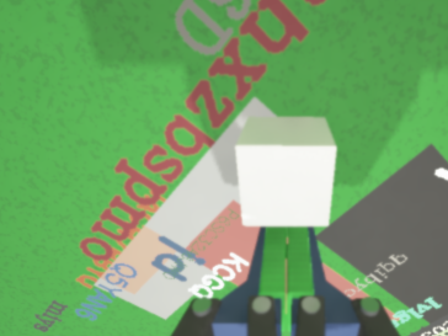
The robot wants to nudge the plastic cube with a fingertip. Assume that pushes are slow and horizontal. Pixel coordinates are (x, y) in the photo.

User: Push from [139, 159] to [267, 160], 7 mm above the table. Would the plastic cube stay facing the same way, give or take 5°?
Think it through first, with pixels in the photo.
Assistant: In the photo, it goes mostly right.
The center of mass is at [286, 168]. Projected to the push's height, it's at [286, 160].
The push's line passes through the center of mass.
Pushing right, through the center of mass, slides it with almost no turn.
Answer: Yes
